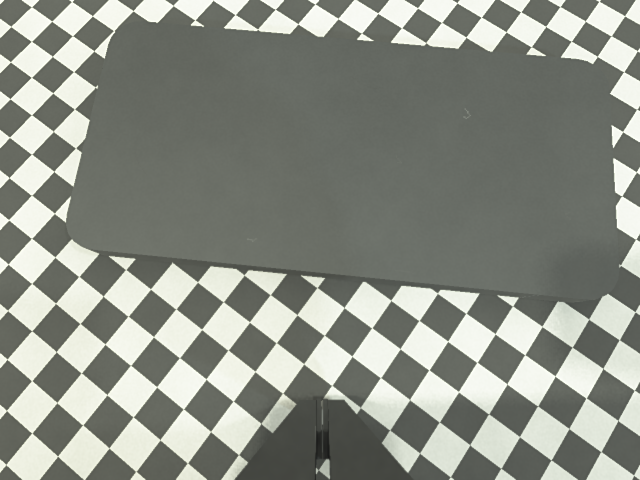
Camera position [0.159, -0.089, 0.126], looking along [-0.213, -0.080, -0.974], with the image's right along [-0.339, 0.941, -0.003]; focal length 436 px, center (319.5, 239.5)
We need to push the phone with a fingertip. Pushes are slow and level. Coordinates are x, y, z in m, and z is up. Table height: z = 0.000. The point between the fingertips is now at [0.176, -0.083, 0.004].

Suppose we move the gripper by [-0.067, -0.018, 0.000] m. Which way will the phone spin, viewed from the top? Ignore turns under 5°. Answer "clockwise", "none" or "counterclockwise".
none
